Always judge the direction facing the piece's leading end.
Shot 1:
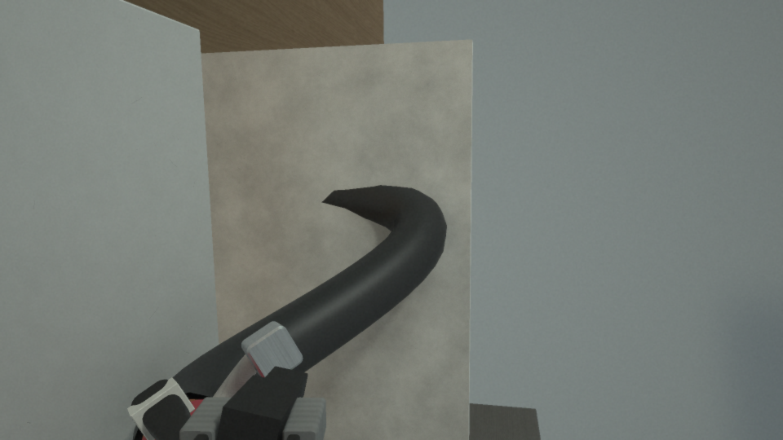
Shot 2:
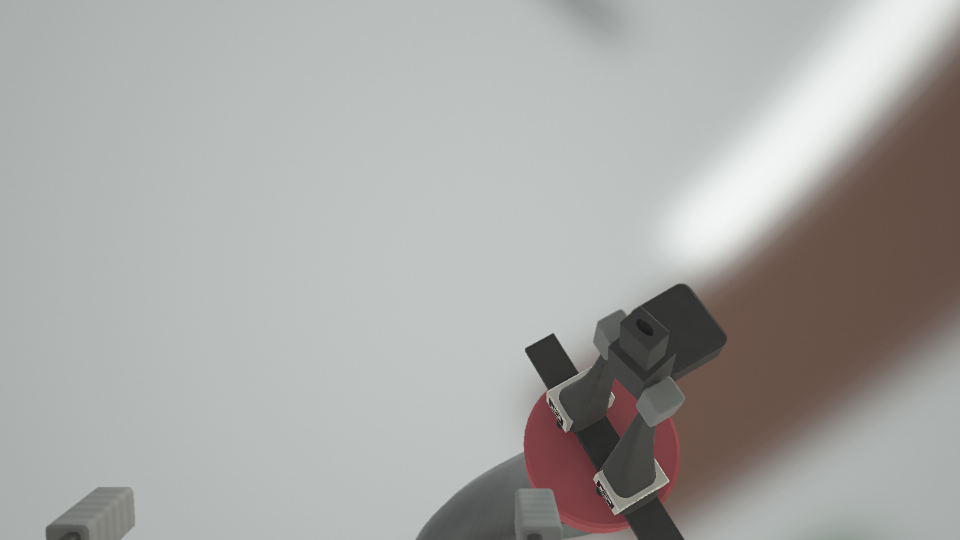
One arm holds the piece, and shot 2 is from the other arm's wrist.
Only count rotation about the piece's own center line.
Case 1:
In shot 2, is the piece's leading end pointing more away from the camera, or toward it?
toward
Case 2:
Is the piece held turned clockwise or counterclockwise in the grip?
counterclockwise
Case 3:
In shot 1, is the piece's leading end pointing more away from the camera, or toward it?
away
